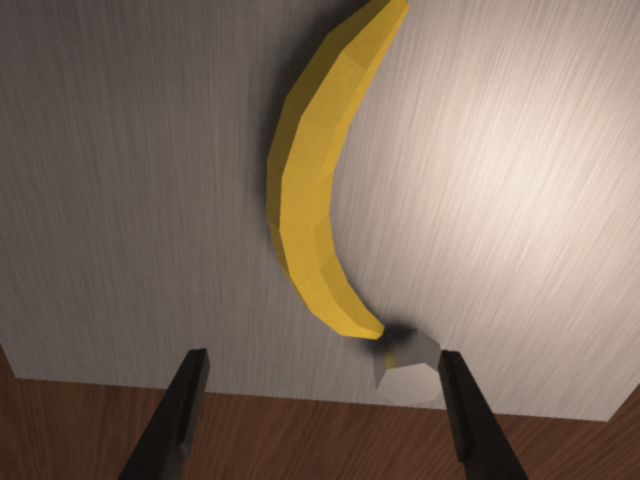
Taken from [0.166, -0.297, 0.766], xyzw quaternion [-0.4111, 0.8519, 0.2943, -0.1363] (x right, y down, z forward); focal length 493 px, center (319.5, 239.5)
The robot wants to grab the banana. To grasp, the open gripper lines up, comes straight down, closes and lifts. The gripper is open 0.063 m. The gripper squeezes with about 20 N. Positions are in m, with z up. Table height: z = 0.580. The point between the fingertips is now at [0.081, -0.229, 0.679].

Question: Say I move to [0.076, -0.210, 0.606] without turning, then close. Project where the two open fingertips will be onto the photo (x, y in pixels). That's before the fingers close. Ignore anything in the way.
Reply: [218, 240] and [371, 240]

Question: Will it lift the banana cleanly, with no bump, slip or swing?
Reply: No
